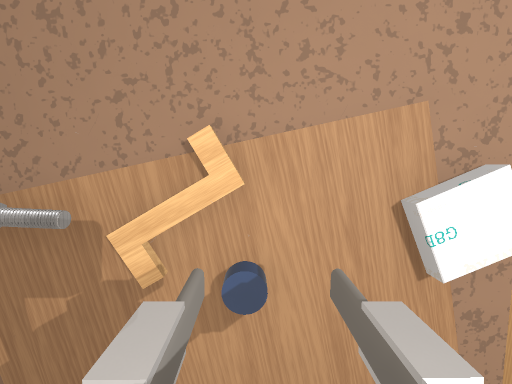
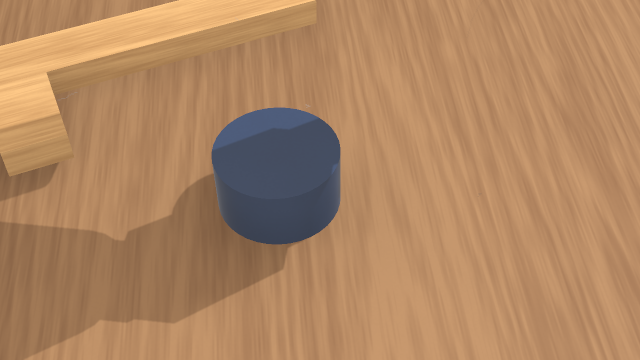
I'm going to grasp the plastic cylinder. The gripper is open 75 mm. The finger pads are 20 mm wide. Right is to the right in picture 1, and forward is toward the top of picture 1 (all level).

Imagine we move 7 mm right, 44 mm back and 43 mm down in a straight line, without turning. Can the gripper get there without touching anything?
Yes
